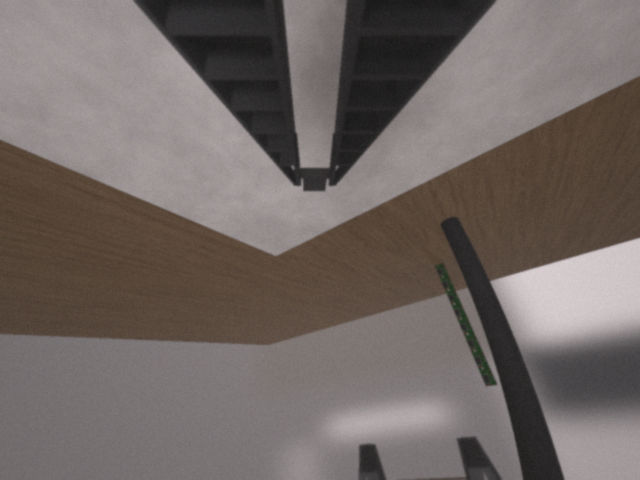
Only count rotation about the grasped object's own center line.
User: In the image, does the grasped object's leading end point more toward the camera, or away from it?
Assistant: away
